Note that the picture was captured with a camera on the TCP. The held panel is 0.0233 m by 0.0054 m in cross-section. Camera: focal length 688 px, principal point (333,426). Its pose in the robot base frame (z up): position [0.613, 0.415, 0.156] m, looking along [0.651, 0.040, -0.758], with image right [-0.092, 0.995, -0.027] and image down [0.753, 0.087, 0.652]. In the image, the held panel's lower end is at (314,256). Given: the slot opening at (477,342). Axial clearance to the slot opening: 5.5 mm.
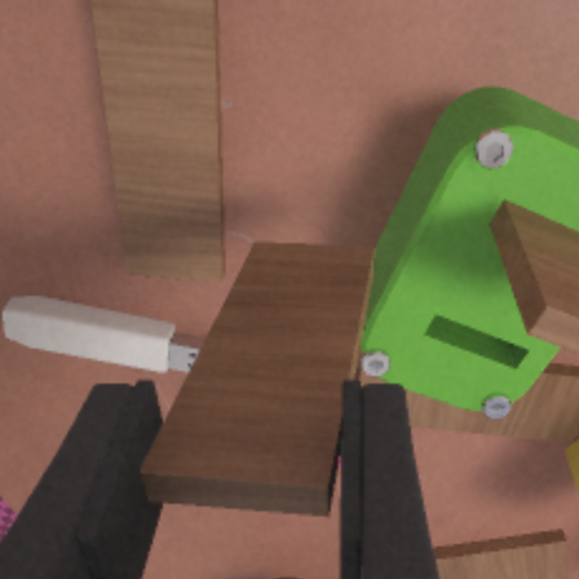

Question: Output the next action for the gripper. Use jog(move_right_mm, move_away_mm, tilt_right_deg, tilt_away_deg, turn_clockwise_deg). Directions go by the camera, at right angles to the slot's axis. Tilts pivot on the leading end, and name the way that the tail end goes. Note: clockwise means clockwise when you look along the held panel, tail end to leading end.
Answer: jog(31.8, 27.9, 6, 2, 23)

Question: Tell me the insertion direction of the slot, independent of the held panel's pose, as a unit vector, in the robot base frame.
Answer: [0.00, 0.00, -1.00]

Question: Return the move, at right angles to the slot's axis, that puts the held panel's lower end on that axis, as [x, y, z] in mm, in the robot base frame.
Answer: [19.7, 37.5, 0.0]

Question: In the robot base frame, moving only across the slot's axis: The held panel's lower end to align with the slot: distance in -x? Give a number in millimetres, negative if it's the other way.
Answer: -20

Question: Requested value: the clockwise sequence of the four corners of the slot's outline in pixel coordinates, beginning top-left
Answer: (435,314), (530,350), (516,369), (423,334)

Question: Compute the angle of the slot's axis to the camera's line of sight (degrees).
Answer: 35°

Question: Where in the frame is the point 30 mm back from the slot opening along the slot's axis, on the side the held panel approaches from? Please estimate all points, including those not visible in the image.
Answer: (498,431)

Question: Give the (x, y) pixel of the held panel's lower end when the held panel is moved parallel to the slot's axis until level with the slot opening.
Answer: (315,243)
